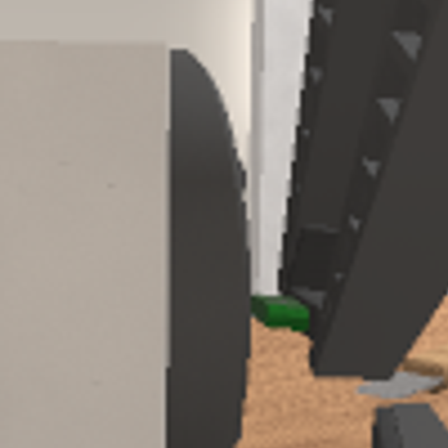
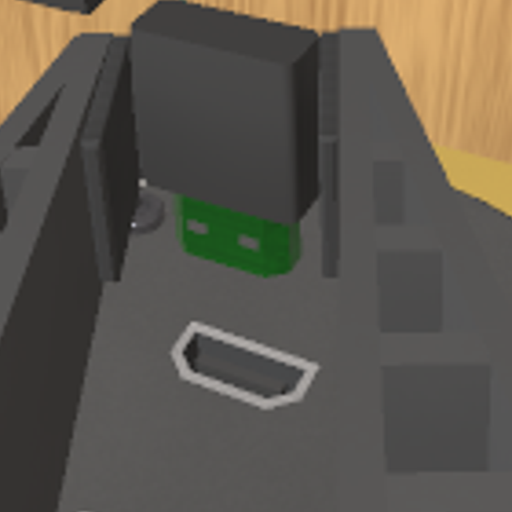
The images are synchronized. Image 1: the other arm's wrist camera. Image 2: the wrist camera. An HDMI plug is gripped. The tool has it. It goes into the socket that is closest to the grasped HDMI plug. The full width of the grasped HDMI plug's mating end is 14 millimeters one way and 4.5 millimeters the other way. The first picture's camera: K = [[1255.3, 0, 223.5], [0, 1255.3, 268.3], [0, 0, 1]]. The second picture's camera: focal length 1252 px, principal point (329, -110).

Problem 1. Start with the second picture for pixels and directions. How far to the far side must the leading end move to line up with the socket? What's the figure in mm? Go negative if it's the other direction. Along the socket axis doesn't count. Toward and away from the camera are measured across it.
-2
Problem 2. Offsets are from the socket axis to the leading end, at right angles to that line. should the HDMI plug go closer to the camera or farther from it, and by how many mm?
closer to the camera, 2 mm
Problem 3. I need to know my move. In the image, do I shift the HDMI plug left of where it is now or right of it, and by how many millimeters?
Left of it, 1 mm
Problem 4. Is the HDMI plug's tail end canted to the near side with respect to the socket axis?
no
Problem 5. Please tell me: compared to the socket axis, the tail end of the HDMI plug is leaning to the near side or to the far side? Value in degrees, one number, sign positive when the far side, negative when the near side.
6
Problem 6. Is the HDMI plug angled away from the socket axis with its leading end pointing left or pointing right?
left
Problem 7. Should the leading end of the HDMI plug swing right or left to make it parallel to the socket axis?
right
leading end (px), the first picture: (257, 309)
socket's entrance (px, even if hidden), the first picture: (180, 301)
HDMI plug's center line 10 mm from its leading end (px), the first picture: (303, 314)
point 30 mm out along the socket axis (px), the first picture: (321, 296)
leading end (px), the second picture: (234, 254)
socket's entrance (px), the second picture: (239, 367)
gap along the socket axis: 16 mm
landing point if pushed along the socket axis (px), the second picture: (249, 353)
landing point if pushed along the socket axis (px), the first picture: (180, 312)
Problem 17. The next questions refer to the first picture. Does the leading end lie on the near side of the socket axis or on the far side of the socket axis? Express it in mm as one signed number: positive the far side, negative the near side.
0
